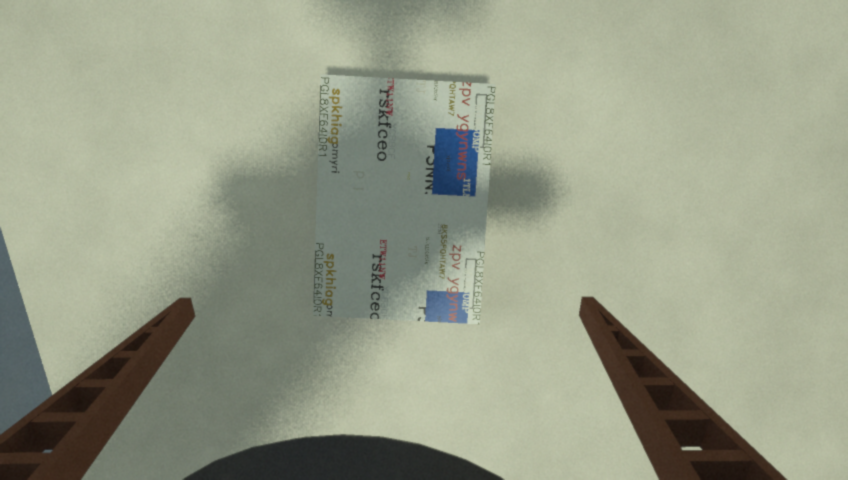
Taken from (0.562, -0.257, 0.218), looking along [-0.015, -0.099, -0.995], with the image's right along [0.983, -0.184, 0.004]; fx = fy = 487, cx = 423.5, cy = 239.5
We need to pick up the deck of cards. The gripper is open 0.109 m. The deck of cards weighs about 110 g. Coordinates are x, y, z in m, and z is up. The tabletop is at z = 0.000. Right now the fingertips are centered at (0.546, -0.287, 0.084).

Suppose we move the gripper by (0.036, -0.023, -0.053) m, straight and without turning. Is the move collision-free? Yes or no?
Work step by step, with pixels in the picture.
Path of the gripper's tip: (387, 306) to (498, 313)
Height above the table: 0.084 m to 0.031 m
Nothing is in the way.
Answer: Yes

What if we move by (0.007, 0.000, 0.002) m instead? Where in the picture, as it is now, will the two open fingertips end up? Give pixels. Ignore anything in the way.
(215, 304) and (608, 303)

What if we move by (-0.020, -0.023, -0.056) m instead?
(222, 339) and (493, 338)

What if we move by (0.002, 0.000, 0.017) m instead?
(167, 322) and (609, 320)
